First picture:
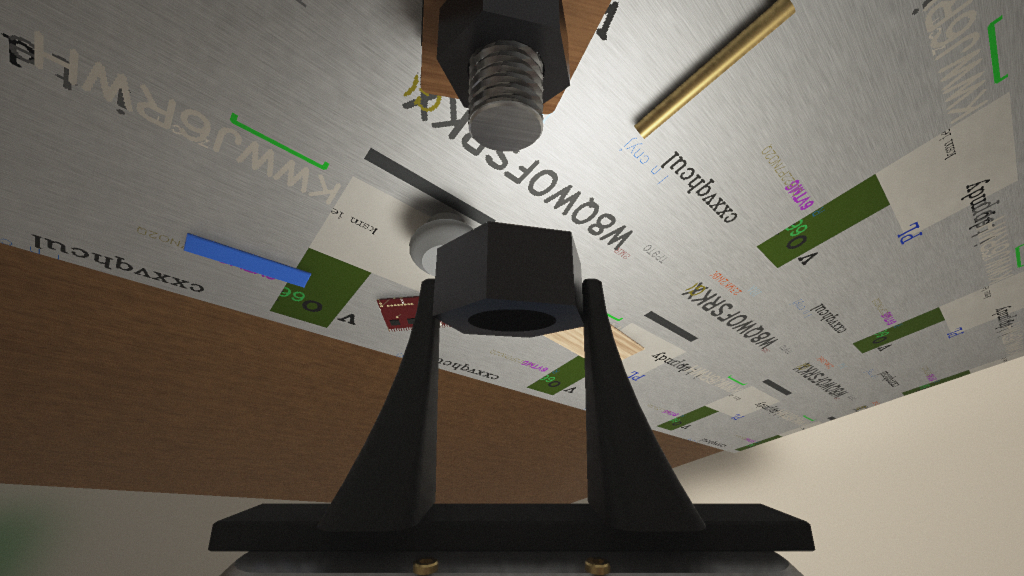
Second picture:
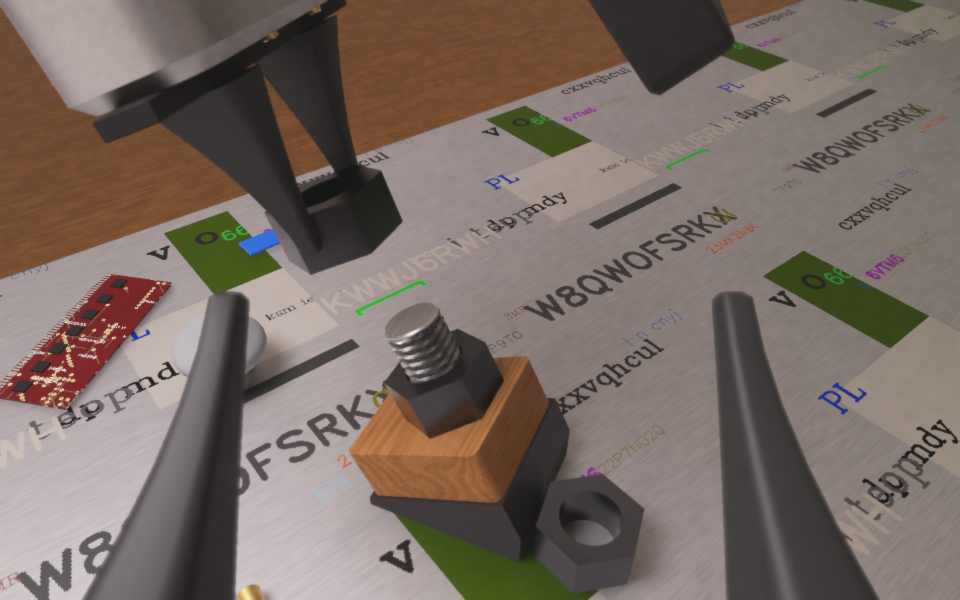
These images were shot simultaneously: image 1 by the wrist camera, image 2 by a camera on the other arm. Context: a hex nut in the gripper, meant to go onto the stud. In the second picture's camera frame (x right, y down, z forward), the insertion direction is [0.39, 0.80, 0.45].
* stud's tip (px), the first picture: (505, 130)
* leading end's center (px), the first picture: (512, 255)
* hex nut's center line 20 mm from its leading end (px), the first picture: (512, 320)
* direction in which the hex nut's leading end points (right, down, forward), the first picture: [0.00, -0.94, 0.33]
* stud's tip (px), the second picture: (410, 319)
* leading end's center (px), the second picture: (346, 242)
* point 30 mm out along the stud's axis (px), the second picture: (374, 253)
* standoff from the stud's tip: 38 mm
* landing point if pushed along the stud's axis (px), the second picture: (393, 326)
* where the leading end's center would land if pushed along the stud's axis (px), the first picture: (512, 144)

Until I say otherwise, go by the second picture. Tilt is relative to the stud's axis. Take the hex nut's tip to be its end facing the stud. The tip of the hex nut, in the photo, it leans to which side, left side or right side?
left

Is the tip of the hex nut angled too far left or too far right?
Too far left

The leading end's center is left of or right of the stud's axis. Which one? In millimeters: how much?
left, 7 mm

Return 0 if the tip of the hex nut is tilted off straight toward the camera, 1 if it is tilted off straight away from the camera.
1

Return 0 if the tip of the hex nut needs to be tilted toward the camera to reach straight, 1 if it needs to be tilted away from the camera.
0

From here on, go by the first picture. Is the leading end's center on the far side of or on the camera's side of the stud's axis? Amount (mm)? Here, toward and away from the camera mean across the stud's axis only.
far side, 7 mm

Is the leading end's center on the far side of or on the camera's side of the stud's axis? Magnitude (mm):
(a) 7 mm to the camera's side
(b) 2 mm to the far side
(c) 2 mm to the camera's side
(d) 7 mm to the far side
d

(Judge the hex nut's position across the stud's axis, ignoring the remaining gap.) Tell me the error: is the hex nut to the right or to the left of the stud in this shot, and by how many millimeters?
To the right, 2 millimeters

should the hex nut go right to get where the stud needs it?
no
